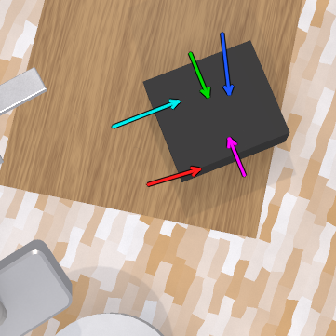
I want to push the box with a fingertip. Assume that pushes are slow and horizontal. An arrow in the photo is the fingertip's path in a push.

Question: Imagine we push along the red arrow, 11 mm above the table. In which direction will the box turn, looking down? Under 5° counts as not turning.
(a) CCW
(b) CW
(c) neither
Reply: a
